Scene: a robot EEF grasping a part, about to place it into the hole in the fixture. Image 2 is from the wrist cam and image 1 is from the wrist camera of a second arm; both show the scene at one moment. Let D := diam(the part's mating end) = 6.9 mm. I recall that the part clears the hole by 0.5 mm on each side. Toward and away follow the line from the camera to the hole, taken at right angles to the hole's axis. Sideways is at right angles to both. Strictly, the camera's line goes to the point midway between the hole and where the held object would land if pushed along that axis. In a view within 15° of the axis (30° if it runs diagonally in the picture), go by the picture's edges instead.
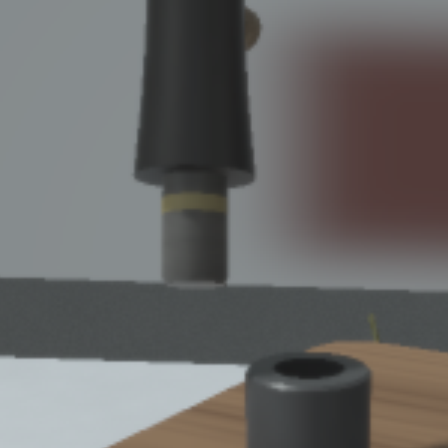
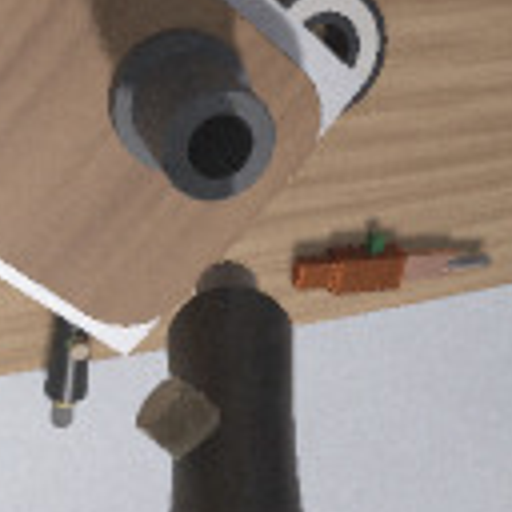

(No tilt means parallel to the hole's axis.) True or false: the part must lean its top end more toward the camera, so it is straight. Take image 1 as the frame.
True
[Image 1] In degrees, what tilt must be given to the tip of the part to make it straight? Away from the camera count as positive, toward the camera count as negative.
+18°
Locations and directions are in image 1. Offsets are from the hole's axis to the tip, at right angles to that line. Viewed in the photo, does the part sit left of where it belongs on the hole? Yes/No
Yes
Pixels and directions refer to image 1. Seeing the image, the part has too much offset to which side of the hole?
The left
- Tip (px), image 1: (195, 285)
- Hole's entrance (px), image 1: (309, 368)
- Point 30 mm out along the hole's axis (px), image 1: (312, 86)
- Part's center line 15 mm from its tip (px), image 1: (195, 145)
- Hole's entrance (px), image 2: (220, 146)
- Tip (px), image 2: (227, 286)
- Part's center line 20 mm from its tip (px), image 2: (232, 393)
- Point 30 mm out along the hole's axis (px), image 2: (338, 288)
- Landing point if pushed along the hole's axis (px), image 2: (199, 245)
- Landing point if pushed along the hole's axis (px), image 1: (196, 369)
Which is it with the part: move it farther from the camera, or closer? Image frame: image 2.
Move it closer to the camera, 8.5 mm.
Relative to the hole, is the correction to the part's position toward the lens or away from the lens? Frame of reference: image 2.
Toward the lens
